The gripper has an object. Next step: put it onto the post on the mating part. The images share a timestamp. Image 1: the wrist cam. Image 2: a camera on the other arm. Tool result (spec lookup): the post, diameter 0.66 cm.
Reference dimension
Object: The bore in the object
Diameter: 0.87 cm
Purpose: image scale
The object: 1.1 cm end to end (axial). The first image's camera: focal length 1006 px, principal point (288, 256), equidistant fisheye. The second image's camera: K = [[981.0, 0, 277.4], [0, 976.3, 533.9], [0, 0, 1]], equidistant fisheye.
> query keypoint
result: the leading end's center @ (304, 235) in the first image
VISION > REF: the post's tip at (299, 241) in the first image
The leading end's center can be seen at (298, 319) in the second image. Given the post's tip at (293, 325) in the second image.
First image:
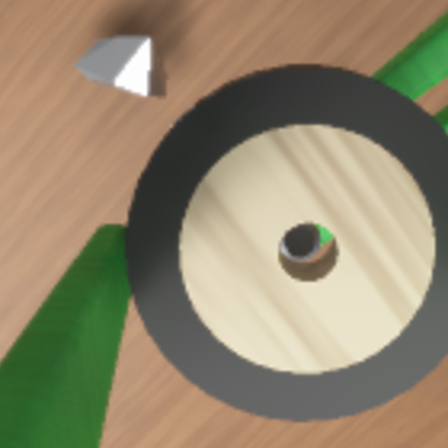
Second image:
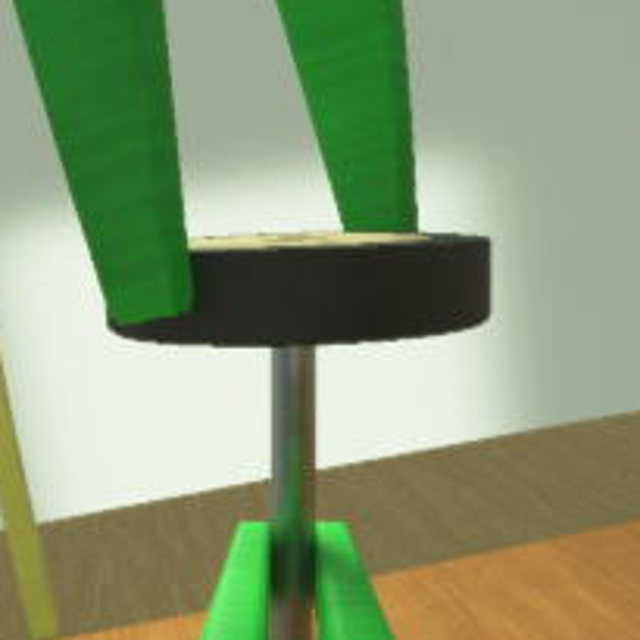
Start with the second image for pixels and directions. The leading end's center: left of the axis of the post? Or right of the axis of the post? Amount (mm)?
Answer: Right, 0.7 mm
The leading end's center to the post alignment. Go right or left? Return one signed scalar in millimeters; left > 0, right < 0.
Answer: 0.7
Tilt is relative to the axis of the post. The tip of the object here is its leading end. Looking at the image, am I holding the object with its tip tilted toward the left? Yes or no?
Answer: No
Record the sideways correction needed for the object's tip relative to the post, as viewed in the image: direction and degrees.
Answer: Left, 2°
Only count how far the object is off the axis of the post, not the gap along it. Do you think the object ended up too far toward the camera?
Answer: Yes
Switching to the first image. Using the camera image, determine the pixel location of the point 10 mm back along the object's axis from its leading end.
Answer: (307, 250)
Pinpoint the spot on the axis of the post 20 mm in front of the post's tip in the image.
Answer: (302, 272)
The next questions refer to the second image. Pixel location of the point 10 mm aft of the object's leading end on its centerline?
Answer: (296, 246)
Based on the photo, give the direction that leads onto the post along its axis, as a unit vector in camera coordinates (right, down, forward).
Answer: [0.00, 0.94, 0.33]
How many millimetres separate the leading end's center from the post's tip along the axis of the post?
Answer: 1.1 mm
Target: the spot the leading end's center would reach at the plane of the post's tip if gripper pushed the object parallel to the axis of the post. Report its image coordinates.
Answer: (298, 326)
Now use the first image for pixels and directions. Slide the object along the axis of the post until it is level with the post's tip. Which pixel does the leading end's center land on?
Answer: (304, 233)
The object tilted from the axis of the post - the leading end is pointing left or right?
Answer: Left
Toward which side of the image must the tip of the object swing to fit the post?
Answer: Right
